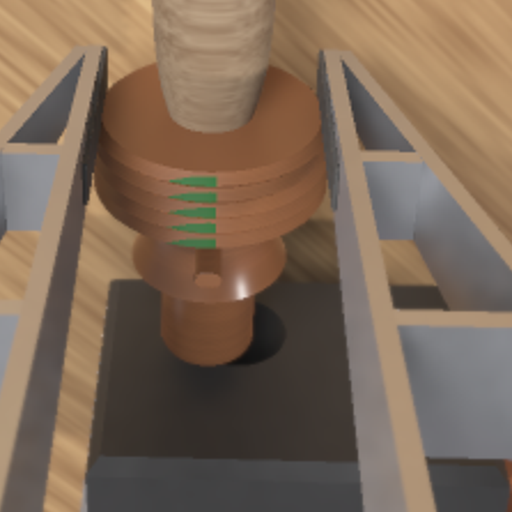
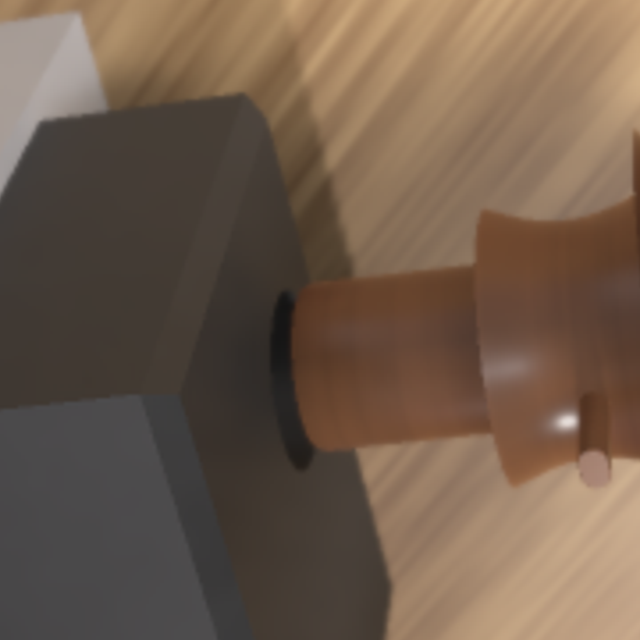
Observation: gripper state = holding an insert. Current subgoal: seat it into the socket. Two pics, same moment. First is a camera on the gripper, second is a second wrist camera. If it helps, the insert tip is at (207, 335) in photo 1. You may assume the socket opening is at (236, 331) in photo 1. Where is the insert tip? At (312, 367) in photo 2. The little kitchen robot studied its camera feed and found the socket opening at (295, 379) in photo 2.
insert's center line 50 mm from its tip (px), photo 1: (213, 29)
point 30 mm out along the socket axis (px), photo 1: (241, 164)
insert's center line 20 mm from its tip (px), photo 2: (560, 339)
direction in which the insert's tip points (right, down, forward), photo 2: [-0.98, 0.14, 0.14]
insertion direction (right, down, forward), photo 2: [-0.98, 0.15, 0.14]
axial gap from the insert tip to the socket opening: 3.2 mm
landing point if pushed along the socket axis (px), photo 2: (274, 371)
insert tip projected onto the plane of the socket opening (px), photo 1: (206, 351)
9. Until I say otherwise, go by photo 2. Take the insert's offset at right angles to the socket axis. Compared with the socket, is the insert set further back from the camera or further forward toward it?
Further forward
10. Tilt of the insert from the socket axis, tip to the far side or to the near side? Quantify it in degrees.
0 deg
